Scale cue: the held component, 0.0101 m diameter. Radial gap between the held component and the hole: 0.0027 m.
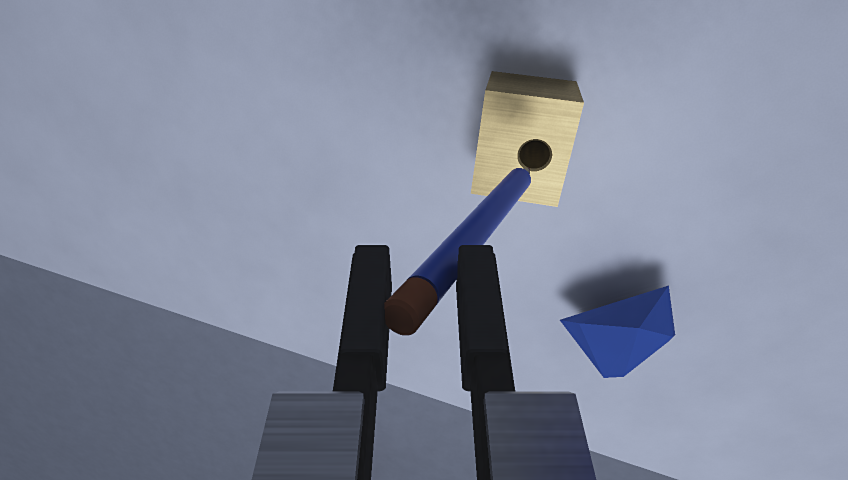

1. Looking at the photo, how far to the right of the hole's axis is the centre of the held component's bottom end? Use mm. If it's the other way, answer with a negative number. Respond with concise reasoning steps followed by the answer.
Leading end at (528, 168), hole at (534, 155)
Gap along the axis ≈ 33.3 mm
Pushed straight in, it lands at (529, 143)
Its miss has a component of 5.6 px to the left
Scale that way ≈ 1.98 px/mm
Offset = 5.6 / 1.98 = 2.8 mm
Final answer: -2.8
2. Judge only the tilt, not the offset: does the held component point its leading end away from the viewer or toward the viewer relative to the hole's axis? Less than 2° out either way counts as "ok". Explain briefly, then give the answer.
Leading end at (528, 168)
50 mm back along its center line: (496, 205)
If it were straight, that would be at (527, 220)
The difference has a component of 13.1 px toward the viewer
At about 2.4 px/mm, that's 13.1 / 2.4 = 5.5 mm
Its rear end leans asin(5.5 / 50) = 6° that way, so its leading end points away from the viewer
Final answer: away
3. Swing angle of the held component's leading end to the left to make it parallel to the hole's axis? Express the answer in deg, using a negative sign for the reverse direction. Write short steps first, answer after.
Leading end at (528, 168)
50 mm back along its center line: (496, 205)
If it were straight, that would be at (527, 220)
The difference has a component of 31.2 px to the left
At about 2.75 px/mm, that's 31.2 / 2.75 = 11.3 mm
Its rear end leans asin(11.3 / 50) = 13° that way, so its leading end points to the right
Final answer: +13
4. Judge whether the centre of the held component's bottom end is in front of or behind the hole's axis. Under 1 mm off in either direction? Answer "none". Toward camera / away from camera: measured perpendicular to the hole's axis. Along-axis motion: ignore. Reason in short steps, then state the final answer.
Leading end at (528, 168), hole at (534, 155)
Gap along the axis ≈ 33.3 mm
Pushed straight in, it lands at (529, 143)
Its miss has a component of 11.8 px toward the viewer
Scale that way ≈ 1.84 px/mm
Offset = 11.8 / 1.84 = 6.4 mm
Final answer: in front
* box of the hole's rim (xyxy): [519, 141, 549, 169]
